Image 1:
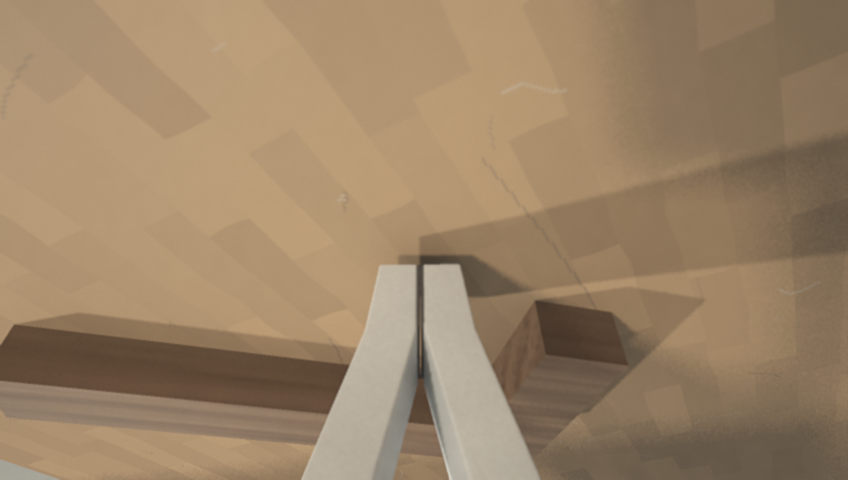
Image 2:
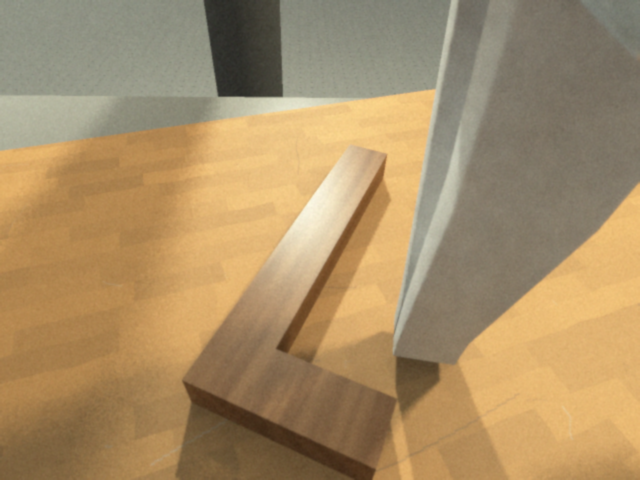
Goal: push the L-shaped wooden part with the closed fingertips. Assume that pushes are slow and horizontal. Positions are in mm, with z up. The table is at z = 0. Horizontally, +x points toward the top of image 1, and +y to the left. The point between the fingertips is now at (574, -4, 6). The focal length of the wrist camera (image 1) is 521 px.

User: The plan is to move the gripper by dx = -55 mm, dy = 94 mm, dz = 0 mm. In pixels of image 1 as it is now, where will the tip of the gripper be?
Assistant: (102, 412)

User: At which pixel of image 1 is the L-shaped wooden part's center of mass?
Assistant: (348, 396)

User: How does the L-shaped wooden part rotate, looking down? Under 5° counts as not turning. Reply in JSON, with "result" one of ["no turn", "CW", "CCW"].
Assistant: {"result": "CCW"}

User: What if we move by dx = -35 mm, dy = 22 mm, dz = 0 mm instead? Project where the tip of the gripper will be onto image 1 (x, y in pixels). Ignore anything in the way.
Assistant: (340, 376)

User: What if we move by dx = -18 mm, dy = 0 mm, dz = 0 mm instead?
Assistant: (420, 341)

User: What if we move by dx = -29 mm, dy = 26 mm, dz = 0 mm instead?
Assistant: (321, 365)
